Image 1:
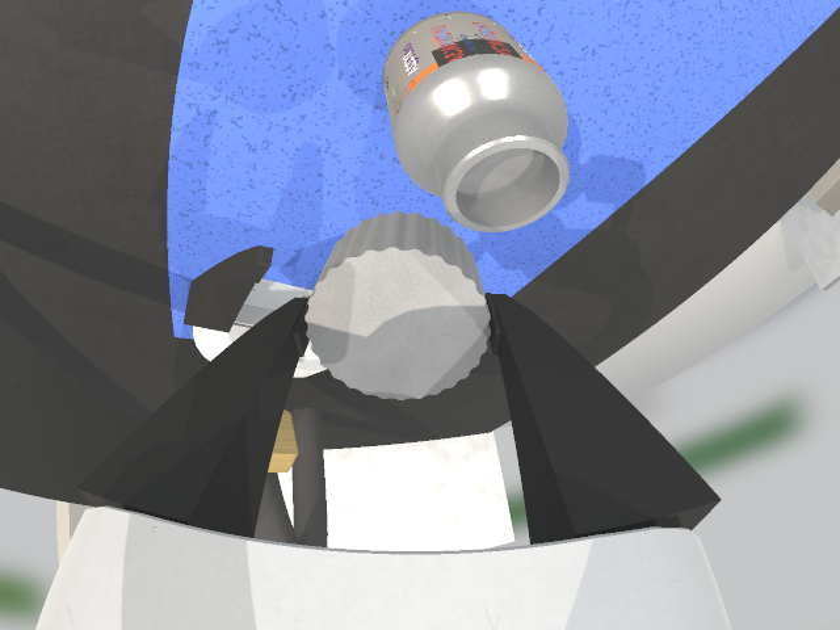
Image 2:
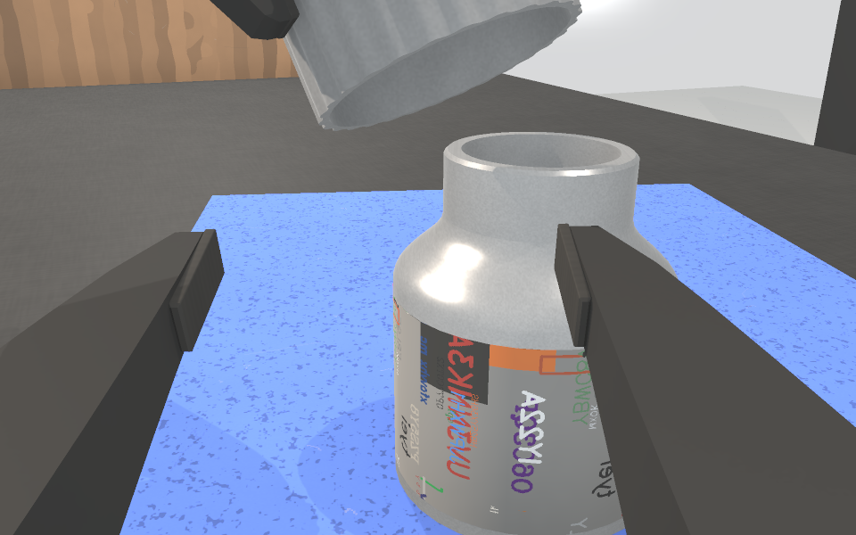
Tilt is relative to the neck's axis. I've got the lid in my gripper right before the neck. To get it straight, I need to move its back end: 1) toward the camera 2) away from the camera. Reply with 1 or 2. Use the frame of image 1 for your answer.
2

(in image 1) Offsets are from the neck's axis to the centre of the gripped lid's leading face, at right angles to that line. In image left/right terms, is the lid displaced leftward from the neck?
Yes

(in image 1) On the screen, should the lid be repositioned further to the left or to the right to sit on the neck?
It should be repositioned further to the right.

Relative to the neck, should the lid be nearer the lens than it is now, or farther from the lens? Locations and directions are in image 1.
Nearer
